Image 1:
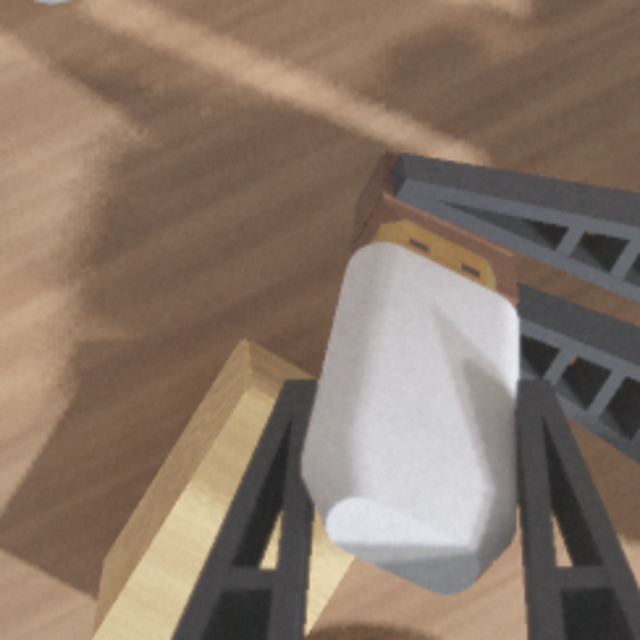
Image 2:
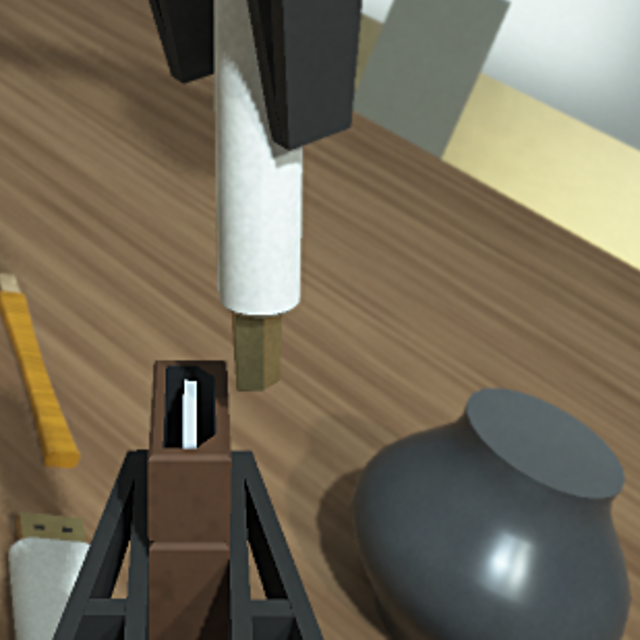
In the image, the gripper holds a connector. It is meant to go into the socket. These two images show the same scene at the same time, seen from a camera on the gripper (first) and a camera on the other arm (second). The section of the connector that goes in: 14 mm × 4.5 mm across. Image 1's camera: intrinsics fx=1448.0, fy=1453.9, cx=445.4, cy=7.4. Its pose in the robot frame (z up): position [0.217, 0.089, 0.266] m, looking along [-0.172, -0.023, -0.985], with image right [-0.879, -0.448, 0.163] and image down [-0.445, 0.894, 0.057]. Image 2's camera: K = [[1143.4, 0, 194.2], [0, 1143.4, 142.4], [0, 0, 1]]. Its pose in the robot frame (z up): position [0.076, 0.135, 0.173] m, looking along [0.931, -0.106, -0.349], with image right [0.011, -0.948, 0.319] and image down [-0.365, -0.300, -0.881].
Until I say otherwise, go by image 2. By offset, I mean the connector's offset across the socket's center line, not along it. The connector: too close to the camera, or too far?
Too far
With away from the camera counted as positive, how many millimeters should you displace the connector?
-3 mm
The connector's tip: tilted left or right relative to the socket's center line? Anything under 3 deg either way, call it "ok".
ok
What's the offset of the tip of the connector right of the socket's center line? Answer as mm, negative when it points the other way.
7
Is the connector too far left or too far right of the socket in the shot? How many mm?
Right, 7 mm
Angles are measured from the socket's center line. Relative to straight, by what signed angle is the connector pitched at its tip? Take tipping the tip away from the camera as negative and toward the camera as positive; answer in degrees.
+4°
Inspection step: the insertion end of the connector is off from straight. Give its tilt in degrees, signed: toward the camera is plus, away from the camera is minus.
4°
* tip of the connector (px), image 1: (437, 255)
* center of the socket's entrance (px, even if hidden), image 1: (433, 298)
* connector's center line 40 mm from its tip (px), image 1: (409, 491)
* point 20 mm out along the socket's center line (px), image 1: (435, 404)
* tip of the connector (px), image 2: (255, 358)
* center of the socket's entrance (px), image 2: (190, 404)
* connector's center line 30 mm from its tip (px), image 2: (256, 79)
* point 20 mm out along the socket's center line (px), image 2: (191, 228)
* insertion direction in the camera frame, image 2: [-0.01, 0.93, 0.37]
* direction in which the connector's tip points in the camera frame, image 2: [0.01, 0.95, 0.30]
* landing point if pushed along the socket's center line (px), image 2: (254, 387)
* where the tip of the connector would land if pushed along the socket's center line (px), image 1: (437, 239)
